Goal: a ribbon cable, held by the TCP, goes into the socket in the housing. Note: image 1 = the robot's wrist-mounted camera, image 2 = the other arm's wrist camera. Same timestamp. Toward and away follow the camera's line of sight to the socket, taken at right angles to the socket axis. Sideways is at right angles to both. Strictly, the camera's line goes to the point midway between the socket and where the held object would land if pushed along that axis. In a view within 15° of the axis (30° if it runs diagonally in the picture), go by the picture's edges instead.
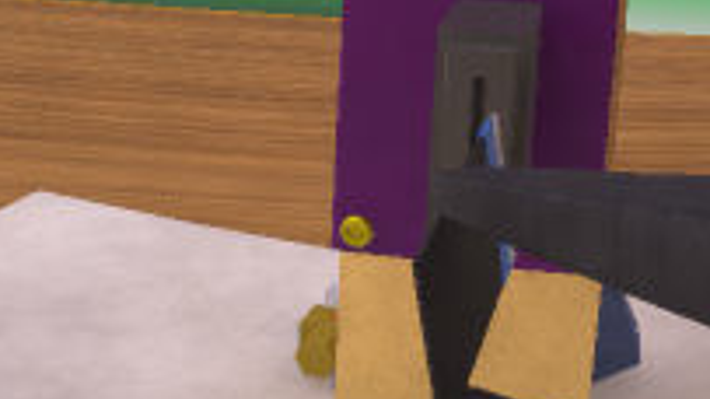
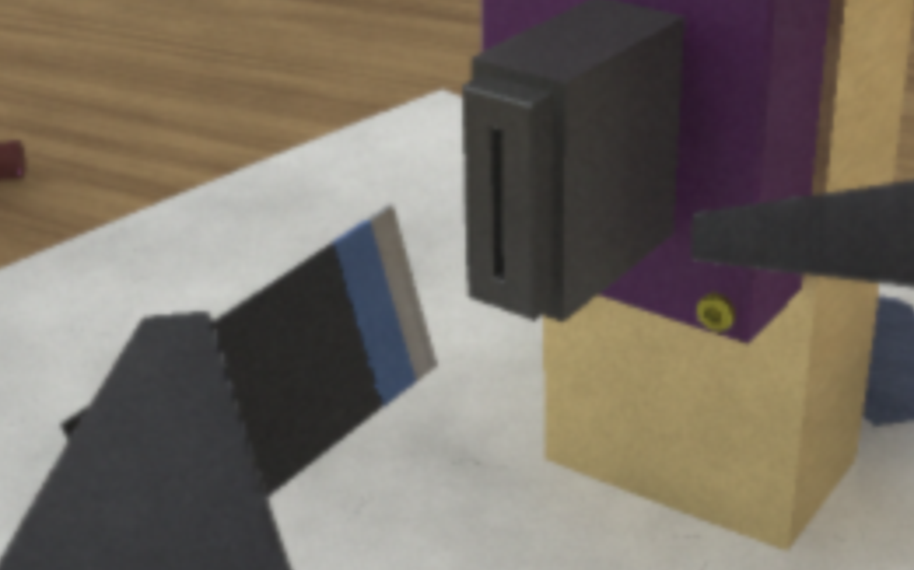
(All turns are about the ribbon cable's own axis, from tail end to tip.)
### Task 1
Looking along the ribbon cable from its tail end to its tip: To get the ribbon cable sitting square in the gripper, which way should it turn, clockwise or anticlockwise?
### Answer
Clockwise
